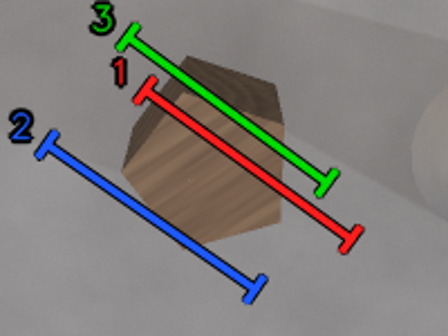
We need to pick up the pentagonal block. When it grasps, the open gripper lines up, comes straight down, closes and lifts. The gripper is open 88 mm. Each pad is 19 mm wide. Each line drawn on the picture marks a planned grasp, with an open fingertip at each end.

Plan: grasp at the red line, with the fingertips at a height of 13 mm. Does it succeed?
Yes.
